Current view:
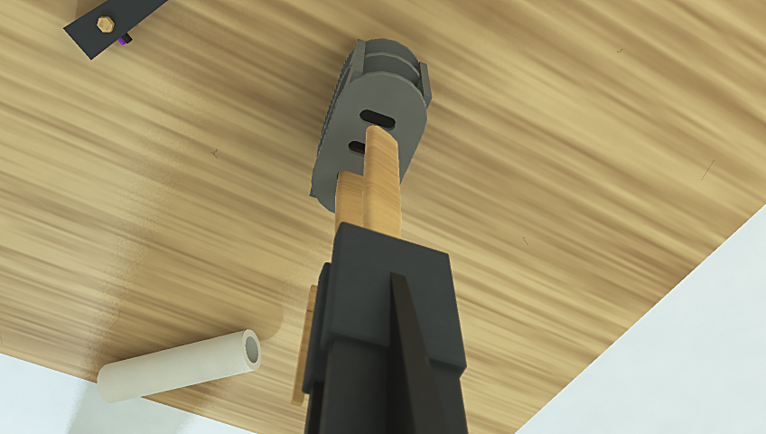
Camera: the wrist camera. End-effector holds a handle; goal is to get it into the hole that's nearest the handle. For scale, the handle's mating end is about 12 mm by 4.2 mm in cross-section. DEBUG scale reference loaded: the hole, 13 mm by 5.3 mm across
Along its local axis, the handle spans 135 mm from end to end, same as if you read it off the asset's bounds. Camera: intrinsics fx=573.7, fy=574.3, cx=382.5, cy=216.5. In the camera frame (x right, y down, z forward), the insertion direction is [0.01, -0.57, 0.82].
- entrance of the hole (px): (377, 120)
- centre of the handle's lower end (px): (382, 133)
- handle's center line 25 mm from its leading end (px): (381, 168)
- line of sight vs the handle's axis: 24 degrees
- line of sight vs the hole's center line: 25 degrees
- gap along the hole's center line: 8 mm
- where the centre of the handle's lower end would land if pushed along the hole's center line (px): (382, 122)

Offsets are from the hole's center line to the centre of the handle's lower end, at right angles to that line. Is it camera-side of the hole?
No.

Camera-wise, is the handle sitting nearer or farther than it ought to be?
farther

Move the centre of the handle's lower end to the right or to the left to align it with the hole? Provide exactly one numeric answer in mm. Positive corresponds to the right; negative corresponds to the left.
-2

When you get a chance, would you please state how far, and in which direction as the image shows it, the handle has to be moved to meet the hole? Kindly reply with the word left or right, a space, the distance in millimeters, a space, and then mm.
left 2 mm

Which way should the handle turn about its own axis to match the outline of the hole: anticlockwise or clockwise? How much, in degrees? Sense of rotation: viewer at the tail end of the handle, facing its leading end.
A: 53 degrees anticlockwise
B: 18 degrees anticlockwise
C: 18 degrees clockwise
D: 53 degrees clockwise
B

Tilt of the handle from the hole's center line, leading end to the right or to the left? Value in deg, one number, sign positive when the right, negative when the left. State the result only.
0

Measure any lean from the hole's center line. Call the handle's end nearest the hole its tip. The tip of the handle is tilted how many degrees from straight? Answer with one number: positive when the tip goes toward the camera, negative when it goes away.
-2°

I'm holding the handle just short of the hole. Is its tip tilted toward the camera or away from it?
Away from the camera.

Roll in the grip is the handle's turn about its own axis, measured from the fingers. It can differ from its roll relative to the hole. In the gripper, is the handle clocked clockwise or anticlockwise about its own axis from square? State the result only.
clockwise
